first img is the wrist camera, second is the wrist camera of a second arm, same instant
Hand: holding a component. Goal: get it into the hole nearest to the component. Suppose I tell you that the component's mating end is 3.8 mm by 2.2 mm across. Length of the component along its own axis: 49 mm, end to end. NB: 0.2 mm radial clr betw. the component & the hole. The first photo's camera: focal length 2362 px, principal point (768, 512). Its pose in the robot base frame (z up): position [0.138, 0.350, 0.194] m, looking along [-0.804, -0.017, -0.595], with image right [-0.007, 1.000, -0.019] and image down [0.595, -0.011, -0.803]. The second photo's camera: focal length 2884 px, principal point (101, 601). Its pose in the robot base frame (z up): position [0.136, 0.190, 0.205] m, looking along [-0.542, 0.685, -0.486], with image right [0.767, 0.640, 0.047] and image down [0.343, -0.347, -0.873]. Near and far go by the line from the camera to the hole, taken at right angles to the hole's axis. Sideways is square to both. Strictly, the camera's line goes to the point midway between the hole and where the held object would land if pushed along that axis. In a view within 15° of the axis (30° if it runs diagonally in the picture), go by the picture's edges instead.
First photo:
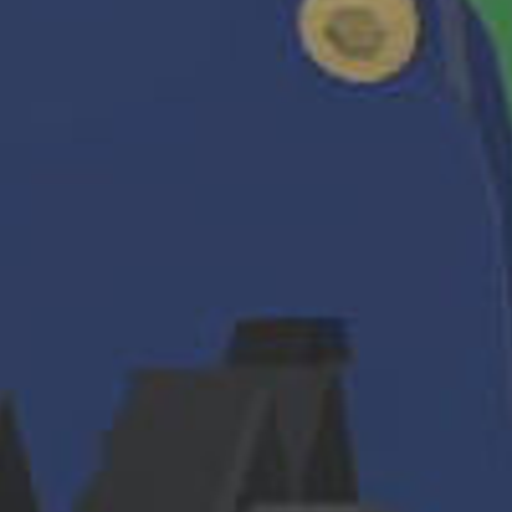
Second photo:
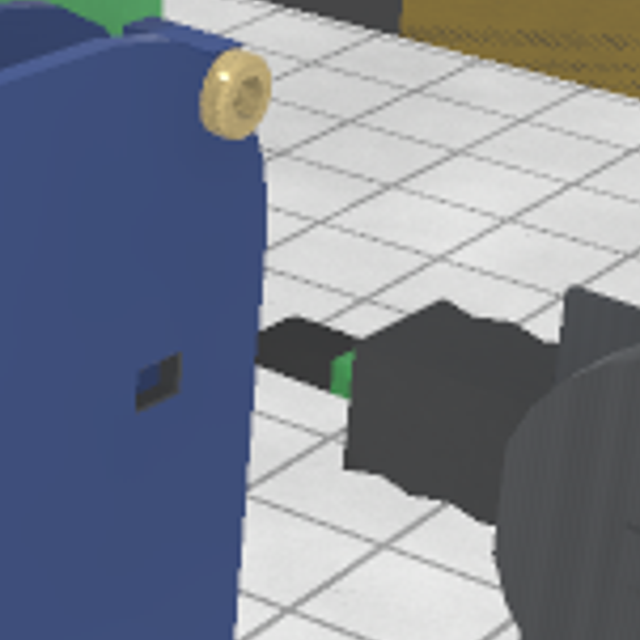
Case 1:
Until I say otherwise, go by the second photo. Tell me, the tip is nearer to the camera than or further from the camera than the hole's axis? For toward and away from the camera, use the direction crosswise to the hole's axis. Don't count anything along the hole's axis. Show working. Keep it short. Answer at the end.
The second photo: tip at (273, 339), hole at (159, 382)
The first photo: tip at (281, 337), hole at (304, 341)
Let g be the gap along the axis, d the offset away from the second photo's camera, and s the offset downward in the second photo
s ≈ -5.1 mm
In the second photo it looks 5.7 mm out along the axis: 0.83 g + 0.55 d + 0.01 s = 5.7
In the first photo it looks -1.1 mm across the axis (right is positive): 0.99 d - 0.13 s = -1.1
Solving: g = 8.1 mm, d = -1.8 mm
Final answer: nearer
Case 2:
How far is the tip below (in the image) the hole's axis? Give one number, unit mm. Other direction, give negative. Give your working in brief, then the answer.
Tip at (273, 339), hole at (159, 382)
Gap along the axis ≈ 8.0 mm
Pushed straight in, it lands at (172, 302)
Its miss has a component of 79.8 px toward the top of the picture
Scale that way ≈ 15.75 px/mm
Offset = 79.8 / 15.75 = 5.1 mm
Final answer: -5.1
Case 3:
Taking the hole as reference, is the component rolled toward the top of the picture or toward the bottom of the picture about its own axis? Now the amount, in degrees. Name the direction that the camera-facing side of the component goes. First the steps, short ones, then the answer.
Across its tip, its midline runs from (272, 355) to (275, 322)
Matched to the hole, that would run from (272, 355) to (275, 322)
So it's rolled about 0°
Final answer: 0°
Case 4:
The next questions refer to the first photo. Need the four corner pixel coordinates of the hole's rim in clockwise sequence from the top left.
(260, 320), (341, 319), (348, 362), (268, 363)
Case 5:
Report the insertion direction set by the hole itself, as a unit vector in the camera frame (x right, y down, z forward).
[0.01, -0.60, 0.80]
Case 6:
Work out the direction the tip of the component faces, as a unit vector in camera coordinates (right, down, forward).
[0.01, -0.60, 0.80]
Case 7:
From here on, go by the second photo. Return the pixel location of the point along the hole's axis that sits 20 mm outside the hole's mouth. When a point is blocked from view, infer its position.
(416, 482)
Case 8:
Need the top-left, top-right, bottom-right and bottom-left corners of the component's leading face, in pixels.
(256, 331), (293, 314), (290, 346), (253, 364)
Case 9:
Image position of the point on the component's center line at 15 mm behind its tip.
(476, 413)
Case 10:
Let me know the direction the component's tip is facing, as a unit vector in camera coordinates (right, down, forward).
[-0.77, -0.34, 0.54]
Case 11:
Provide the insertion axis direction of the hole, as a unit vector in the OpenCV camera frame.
[-0.77, -0.34, 0.54]
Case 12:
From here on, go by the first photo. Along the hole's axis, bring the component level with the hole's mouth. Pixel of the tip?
(308, 253)
